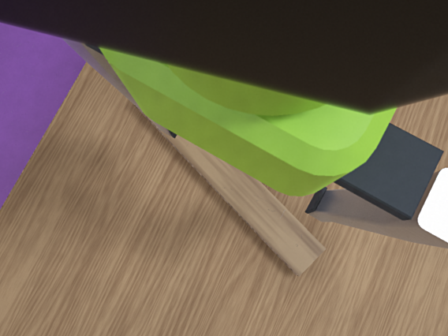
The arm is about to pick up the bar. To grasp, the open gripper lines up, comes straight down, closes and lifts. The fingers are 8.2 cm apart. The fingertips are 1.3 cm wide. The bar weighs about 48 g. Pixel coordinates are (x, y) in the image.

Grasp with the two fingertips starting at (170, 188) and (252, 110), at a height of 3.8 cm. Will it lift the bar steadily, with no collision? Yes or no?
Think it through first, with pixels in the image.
Way in: clear.
Between the pads: nothing. They close 2.3 cm short of it.
Answer: No
